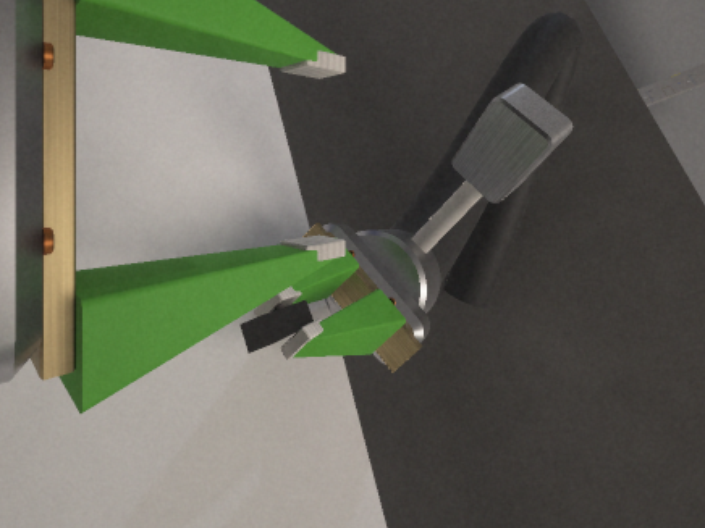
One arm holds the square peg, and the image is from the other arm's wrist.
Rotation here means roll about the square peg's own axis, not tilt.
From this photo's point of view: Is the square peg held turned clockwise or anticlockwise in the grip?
Clockwise

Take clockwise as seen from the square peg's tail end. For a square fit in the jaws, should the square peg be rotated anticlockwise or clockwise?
Clockwise

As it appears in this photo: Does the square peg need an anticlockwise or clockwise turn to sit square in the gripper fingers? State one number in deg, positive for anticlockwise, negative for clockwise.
20

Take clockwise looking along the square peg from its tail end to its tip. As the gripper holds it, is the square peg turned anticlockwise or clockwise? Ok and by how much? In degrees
Anticlockwise, 20°
